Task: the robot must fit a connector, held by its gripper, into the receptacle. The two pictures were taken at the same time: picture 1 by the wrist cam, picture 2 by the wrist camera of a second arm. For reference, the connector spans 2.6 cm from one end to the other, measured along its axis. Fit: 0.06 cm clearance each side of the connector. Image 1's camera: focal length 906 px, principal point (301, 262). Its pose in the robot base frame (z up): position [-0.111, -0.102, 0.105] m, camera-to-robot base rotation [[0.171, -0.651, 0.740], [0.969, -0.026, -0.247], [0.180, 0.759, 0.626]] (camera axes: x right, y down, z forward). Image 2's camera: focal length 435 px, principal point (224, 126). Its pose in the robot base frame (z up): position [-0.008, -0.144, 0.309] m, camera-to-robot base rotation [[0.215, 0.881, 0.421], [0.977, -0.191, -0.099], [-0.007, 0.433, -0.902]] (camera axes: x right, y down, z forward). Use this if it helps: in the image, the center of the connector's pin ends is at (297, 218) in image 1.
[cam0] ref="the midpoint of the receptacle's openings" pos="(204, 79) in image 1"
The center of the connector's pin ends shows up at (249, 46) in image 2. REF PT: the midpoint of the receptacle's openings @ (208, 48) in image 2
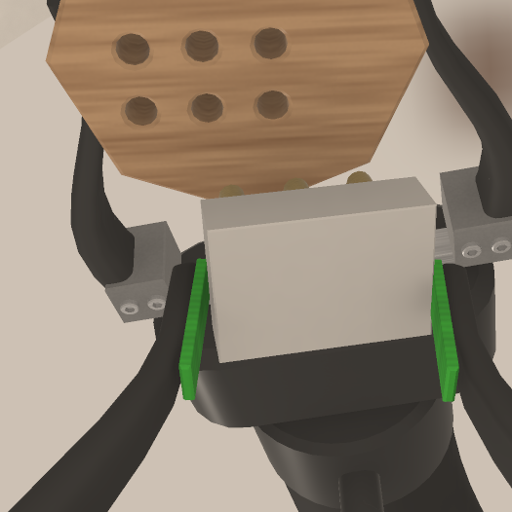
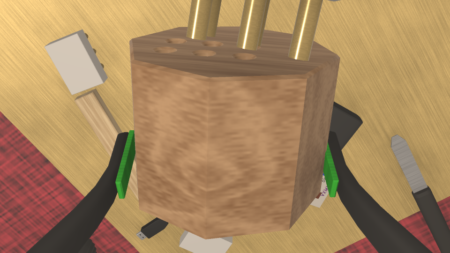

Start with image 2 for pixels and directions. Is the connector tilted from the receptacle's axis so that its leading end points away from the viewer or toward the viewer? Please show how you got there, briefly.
If it were straight, the connector would be seen about 76° from end-on
It's seen about 84° from end-on
Its tail end leans 84 - 76 = 8° away from the viewer, so its leading end points toward the viewer
Answer: Toward
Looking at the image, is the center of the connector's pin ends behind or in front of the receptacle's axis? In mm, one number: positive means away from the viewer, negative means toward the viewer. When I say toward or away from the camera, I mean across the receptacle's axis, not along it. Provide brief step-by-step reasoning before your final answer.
Image 2: leading end at (249, 46), receptacle at (208, 48)
Image 1: leading end at (297, 218), receptacle at (204, 79)
Let g be the gap along the axis, d the offset away from image 2's camera, and s the offset to the right in image 2
s ≈ 11.1 mm
In image 2 it looks 0.8 mm out along the axis: 0.97 g + 0.24 d - 0.01 s = 0.8
In image 1 it looks 24.9 mm out along the axis: 0.44 g - 0.87 d - 0.24 s = 24.9
Solving: g = 7.8 mm, d = -27.7 mm
Answer: -27.7
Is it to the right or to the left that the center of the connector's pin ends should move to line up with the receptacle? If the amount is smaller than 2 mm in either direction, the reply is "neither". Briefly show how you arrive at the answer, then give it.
Leading end at (249, 46), receptacle at (208, 48)
Gap along the axis ≈ 7.9 mm
Pushed straight in, it lands at (247, 77)
Its miss has a component of 39.9 px to the right
Scale that way ≈ 3.58 px/mm
Offset = 39.9 / 3.58 = 11.1 mm
Answer: Left
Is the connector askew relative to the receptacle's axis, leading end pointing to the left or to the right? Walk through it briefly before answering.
Leading end at (249, 46)
10 mm back along its center line: (257, 4)
If it were straight, that would be at (251, 3)
The difference has a component of 6.0 px to the right
At about 4.26 px/mm, that's 6.0 / 4.26 = 1.4 mm
Its tail end leans asin(1.4 / 10) = 8° that way, so its leading end points to the left
Answer: Left
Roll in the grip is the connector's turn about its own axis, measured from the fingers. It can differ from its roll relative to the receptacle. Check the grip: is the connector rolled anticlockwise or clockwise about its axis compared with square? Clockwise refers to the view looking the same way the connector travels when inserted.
Anticlockwise
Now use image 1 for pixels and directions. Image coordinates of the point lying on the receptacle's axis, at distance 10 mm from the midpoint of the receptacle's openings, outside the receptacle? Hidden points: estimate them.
(203, 106)
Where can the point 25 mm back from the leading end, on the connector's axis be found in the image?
(324, 282)
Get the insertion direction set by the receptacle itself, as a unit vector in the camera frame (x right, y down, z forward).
[-0.07, -0.61, 0.79]
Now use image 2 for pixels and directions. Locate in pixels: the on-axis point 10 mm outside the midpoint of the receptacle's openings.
(208, 15)
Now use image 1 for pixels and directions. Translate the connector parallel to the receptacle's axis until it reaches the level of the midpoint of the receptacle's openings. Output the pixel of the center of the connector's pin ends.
(294, 195)
